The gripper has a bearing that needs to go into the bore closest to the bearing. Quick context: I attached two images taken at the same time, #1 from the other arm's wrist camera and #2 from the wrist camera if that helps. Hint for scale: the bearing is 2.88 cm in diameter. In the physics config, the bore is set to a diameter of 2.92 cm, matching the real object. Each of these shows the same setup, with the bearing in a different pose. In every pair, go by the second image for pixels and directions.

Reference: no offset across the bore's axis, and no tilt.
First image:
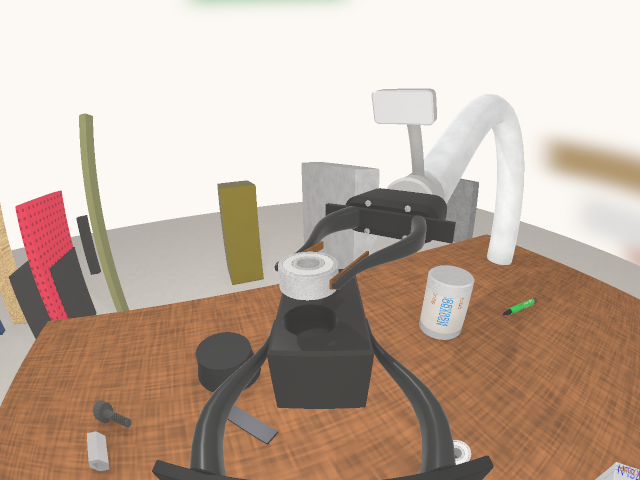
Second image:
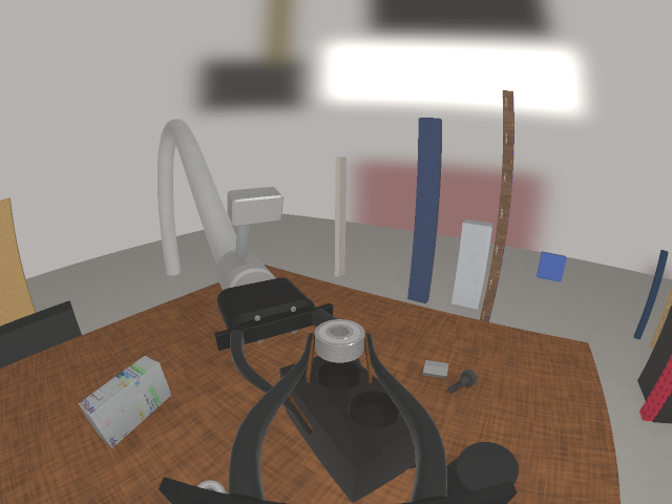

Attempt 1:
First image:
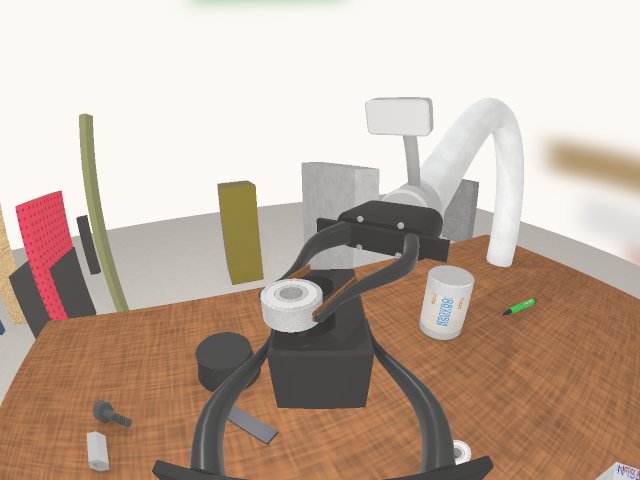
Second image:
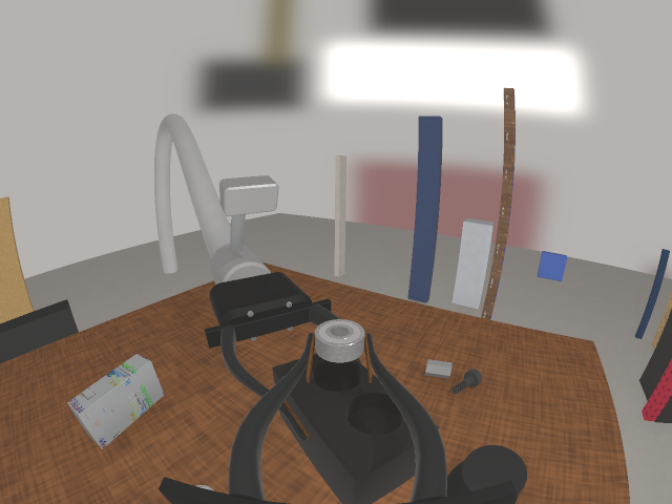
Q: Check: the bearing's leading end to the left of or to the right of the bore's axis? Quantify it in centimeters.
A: Right, 0.1 cm

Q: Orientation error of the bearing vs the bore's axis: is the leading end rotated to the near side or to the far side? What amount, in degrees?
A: 0 degrees
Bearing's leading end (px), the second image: (339, 347)
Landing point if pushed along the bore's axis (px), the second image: (339, 361)
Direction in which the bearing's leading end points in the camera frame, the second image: [0.00, 0.96, 0.28]

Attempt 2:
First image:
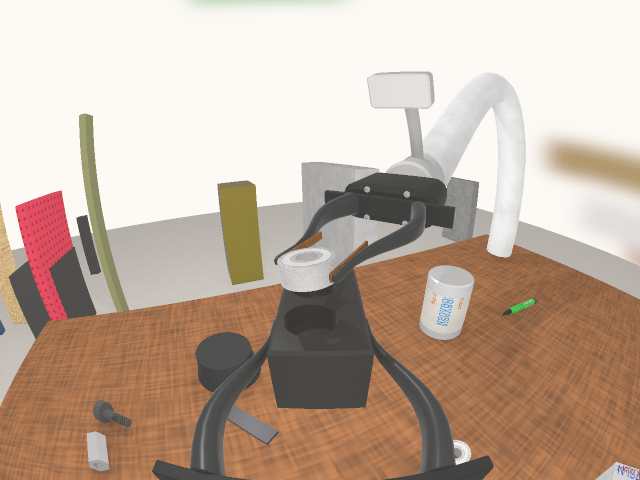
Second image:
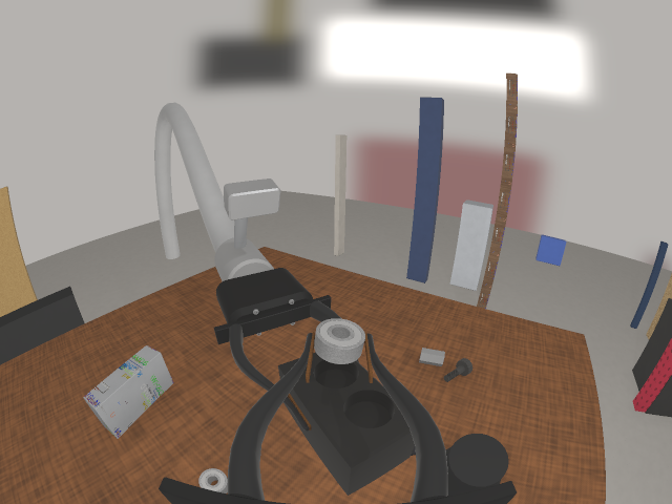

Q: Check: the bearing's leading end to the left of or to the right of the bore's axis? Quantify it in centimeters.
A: Right, 0.1 cm

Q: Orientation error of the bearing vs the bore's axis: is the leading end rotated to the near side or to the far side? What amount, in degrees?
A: 0 degrees
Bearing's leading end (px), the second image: (338, 347)
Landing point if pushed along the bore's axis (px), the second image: (337, 374)
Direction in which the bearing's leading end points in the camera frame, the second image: [-0.13, 0.92, 0.36]
